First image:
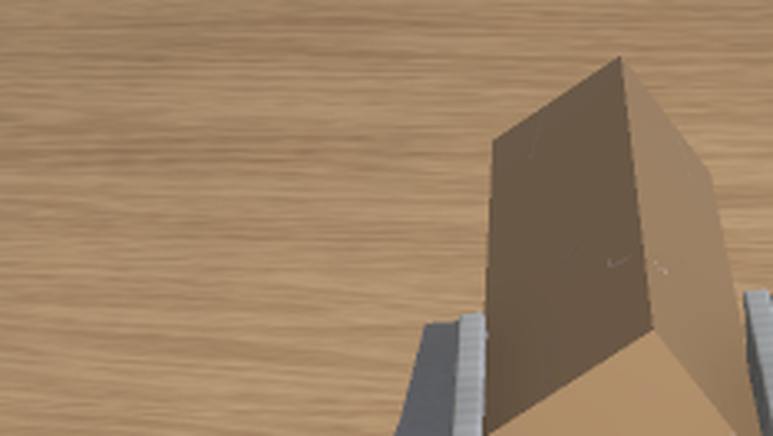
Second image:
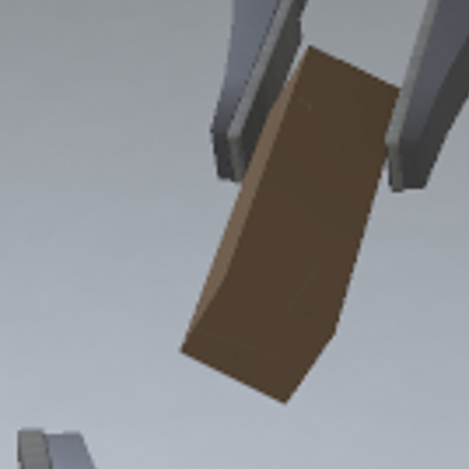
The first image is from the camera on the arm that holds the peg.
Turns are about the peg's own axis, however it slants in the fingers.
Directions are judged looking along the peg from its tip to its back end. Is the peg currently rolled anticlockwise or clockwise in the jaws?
Clockwise
